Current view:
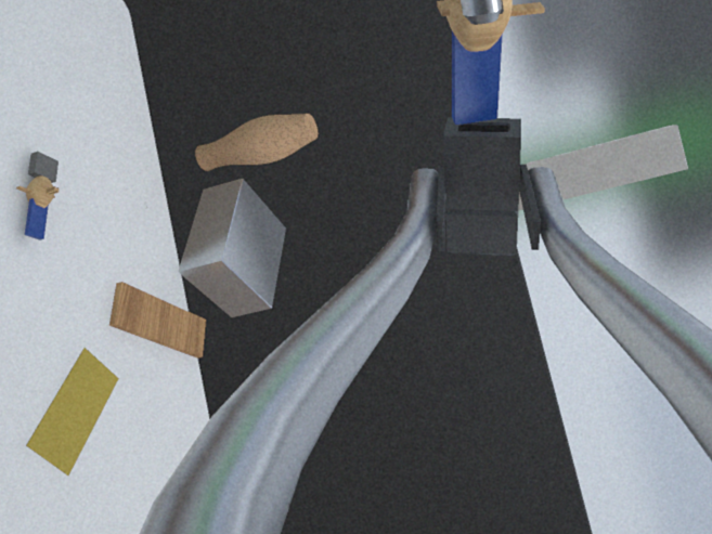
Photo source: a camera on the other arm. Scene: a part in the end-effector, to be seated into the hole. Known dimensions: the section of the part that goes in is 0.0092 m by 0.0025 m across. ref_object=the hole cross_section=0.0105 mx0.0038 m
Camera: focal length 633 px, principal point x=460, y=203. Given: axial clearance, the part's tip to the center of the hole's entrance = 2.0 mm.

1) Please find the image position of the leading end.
x=474, y=118

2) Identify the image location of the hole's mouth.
x=483, y=127

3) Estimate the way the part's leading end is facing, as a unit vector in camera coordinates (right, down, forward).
[-0.01, 0.74, 0.67]

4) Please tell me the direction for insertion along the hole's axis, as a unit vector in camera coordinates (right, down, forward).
[0.02, 0.85, 0.53]

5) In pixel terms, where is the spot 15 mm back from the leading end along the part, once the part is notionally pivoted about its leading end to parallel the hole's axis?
x=474, y=47

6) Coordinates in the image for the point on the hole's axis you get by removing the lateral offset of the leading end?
x=483, y=118

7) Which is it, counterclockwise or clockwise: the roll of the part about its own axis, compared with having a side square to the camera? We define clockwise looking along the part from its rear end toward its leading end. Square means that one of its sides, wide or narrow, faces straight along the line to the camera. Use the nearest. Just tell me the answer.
counterclockwise

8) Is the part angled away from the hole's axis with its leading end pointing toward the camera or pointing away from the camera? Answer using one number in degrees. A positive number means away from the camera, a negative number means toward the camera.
10

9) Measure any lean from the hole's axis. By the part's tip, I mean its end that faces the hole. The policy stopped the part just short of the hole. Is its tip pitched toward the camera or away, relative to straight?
Its tip is pitched away from the camera.

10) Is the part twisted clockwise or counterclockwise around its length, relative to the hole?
counterclockwise

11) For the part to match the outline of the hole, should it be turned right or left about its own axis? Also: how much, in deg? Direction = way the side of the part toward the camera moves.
left, 18°

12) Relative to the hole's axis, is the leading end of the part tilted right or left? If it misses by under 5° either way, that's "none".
none

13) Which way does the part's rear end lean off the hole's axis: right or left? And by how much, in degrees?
right, 2°
